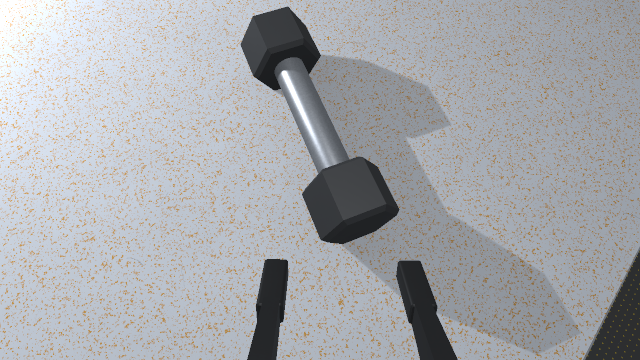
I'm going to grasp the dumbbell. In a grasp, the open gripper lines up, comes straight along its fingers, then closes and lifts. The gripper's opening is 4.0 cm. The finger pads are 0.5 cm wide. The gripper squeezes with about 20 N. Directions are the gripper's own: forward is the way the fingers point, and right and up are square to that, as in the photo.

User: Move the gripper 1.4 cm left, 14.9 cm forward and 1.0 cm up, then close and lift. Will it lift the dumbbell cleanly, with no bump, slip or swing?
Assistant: No
